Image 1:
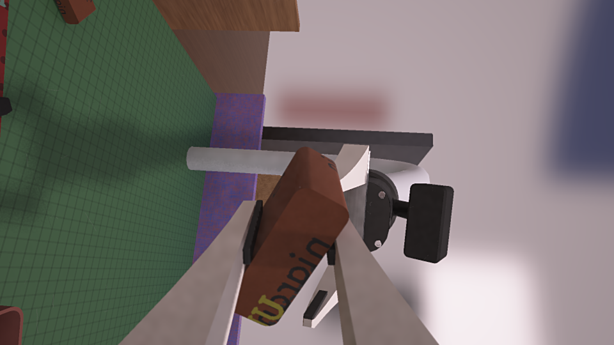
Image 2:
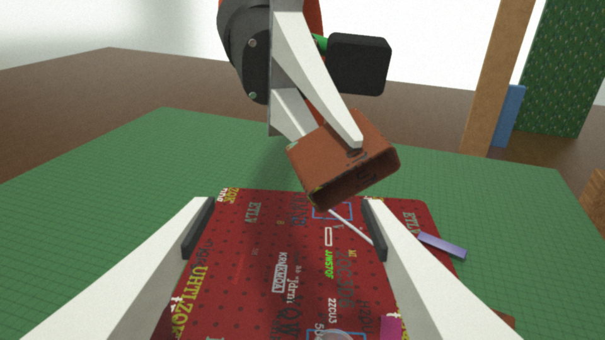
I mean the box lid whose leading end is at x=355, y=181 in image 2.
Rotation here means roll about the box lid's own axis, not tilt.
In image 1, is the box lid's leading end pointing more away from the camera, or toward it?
Away
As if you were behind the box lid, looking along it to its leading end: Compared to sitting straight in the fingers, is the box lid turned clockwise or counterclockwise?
Clockwise
